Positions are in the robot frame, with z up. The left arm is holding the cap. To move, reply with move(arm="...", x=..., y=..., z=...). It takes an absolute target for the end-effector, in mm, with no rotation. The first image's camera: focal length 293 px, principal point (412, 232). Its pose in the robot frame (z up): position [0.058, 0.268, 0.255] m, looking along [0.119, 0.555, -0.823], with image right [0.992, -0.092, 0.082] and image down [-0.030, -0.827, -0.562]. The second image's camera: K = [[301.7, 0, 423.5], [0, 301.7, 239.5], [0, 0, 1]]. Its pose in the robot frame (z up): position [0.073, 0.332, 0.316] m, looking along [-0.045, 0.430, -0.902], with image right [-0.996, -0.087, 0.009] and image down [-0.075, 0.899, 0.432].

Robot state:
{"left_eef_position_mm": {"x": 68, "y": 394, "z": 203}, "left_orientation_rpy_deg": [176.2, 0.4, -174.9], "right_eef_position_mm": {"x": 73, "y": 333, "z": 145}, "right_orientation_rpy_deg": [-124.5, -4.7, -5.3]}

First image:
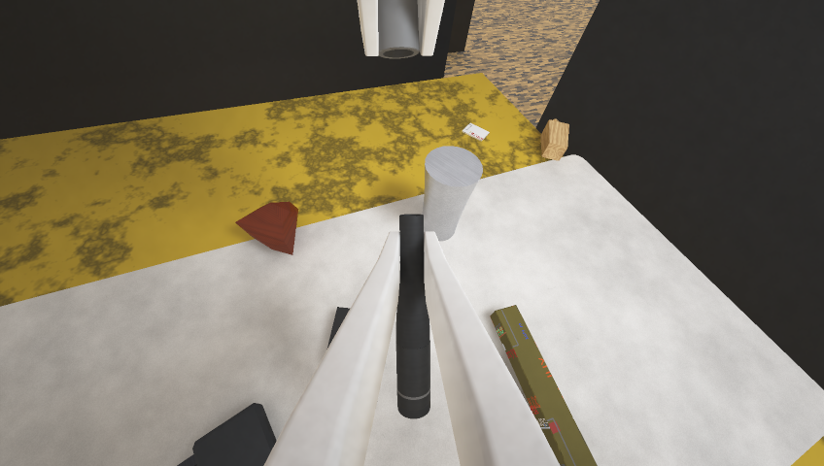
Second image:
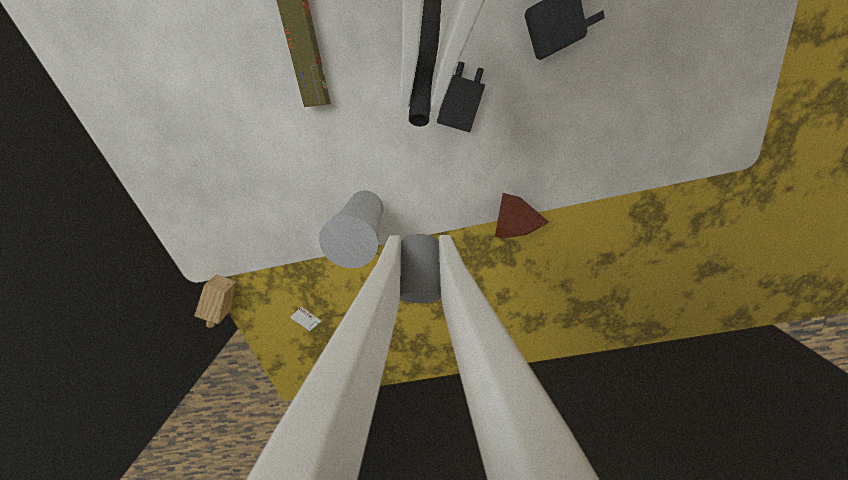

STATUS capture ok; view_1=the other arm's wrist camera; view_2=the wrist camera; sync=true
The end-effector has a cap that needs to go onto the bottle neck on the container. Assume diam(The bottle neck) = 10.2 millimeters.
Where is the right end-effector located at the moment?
{"x": 73, "y": 333, "z": 145}

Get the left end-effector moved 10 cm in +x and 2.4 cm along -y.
move(arm="left", x=168, y=370, z=203)

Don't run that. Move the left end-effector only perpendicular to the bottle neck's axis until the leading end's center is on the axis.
move(arm="left", x=72, y=395, z=202)
